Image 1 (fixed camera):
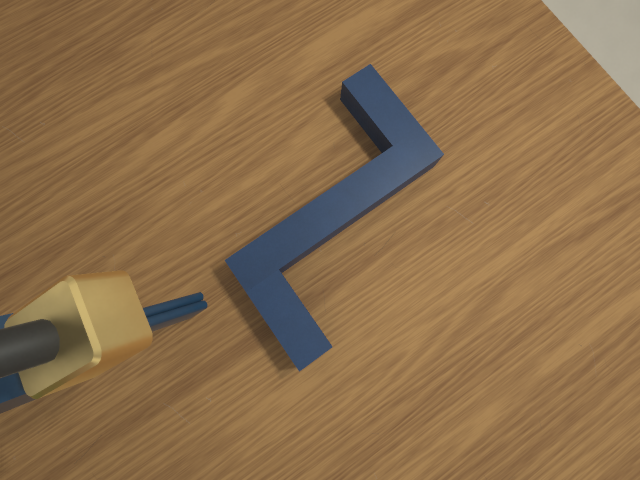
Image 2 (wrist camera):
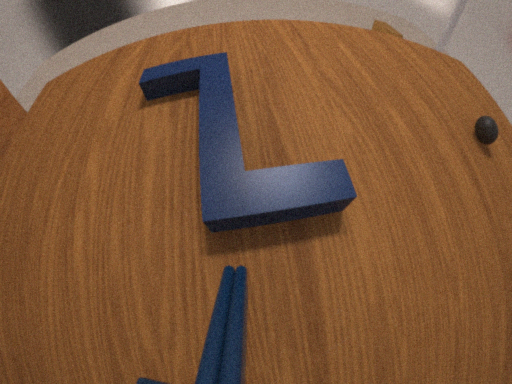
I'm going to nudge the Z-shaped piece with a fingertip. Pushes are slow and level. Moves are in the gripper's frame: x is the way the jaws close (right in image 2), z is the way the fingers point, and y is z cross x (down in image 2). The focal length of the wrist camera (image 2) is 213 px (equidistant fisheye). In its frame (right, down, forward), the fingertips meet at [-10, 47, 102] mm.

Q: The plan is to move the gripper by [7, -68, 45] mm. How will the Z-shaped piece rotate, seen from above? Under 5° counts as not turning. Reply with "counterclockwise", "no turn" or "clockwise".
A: counterclockwise
